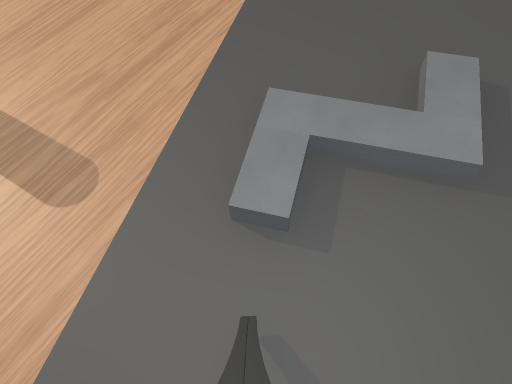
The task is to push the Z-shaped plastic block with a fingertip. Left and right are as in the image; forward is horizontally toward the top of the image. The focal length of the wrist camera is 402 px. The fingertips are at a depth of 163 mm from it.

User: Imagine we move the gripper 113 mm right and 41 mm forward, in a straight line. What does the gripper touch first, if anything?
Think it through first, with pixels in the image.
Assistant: Path of the gripper's tip: [248, 319] to [499, 225]
Height above the table: 6 mm to 6 mm
Nothing is in the way.
Answer: Nothing

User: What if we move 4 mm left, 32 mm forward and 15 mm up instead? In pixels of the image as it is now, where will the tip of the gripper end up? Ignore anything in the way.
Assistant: [238, 231]
